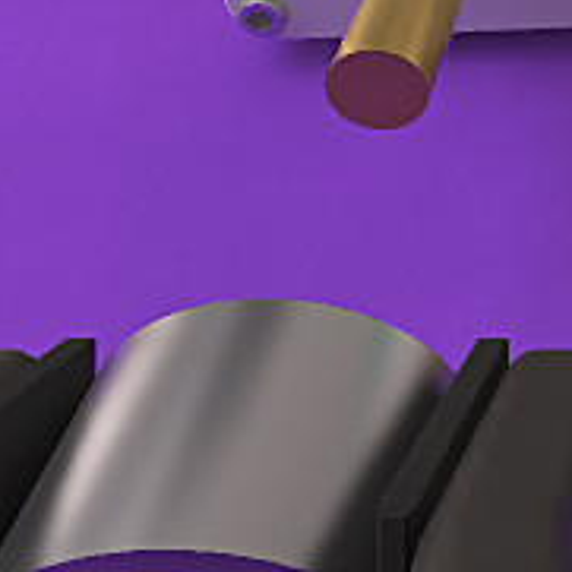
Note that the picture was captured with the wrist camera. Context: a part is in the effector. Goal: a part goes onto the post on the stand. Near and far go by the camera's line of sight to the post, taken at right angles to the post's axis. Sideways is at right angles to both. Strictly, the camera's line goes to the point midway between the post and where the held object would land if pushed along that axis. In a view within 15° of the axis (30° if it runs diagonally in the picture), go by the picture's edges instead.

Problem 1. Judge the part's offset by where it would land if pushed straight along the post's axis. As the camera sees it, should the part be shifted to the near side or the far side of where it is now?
the near side
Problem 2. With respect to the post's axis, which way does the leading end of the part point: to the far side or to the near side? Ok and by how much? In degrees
0°
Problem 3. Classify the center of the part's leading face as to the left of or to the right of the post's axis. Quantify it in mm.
2.9 mm right
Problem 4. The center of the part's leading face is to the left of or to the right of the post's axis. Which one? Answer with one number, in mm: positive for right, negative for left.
2.9
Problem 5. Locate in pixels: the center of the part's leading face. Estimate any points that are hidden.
[290, 423]
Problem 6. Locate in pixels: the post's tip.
[377, 90]
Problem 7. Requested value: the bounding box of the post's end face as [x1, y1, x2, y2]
[324, 49, 429, 129]
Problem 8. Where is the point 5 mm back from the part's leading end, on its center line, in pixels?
[263, 497]
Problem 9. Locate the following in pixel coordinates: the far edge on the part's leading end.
[248, 528]
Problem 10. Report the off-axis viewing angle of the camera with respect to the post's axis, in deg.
43
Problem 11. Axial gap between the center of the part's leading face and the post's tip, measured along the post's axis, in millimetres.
27.8 mm
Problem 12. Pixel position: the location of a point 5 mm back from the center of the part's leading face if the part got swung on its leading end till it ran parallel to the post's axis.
[263, 497]
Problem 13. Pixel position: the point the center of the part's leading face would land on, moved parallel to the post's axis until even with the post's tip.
[396, 133]
